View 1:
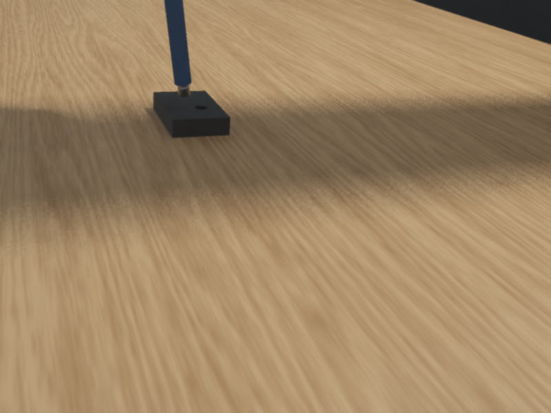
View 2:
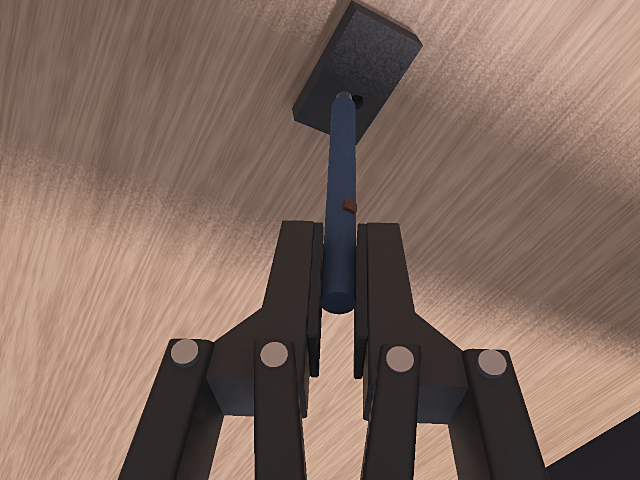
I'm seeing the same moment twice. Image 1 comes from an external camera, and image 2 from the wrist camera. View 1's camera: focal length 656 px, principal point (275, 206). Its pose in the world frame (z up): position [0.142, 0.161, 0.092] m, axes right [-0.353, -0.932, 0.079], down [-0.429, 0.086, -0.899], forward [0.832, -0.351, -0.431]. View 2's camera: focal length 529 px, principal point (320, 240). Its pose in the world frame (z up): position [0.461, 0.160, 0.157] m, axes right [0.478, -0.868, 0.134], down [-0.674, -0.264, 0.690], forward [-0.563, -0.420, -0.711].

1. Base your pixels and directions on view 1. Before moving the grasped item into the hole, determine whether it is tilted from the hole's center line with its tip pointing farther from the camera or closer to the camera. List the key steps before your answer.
Tip at (184, 94)
30 mm back along its center line: (176, 23)
If it were straight, that would be at (185, 21)
The difference has a component of 1.9 px closer to the camera
At about 0.48 px/mm, that's 1.9 / 0.48 = 4.0 mm
Its rear end leans asin(4.0 / 30) = 8° that way, so its tip points farther from the camera
Answer: farther
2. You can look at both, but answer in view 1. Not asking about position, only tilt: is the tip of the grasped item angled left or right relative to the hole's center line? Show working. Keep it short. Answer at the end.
Tip at (184, 94)
30 mm back along its center line: (176, 23)
If it were straight, that would be at (185, 21)
The difference has a component of 9.4 px left
At about 2.56 px/mm, that's 9.4 / 2.56 = 3.7 mm
Its rear end leans asin(3.7 / 30) = 7° that way, so its tip points right
Answer: right
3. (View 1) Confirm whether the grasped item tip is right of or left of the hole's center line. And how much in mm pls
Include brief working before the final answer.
Tip at (184, 94), hole at (200, 107)
Gap along the axis ≈ 5.3 mm
Pushed straight in, it lands at (184, 106)
Its miss has a component of 16.7 px left
Scale that way ≈ 2.39 px/mm
Offset = 16.7 / 2.39 = 7.0 mm
Answer: left, 7.0 mm
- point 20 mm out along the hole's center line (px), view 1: (202, 60)
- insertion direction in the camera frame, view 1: [-0.08, 0.90, 0.43]
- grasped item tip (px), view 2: (343, 98)
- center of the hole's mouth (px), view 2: (356, 102)
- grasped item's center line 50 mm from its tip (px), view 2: (340, 205)
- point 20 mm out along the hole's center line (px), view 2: (368, 136)
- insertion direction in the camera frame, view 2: [-0.13, -0.69, 0.71]
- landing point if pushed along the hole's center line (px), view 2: (341, 89)
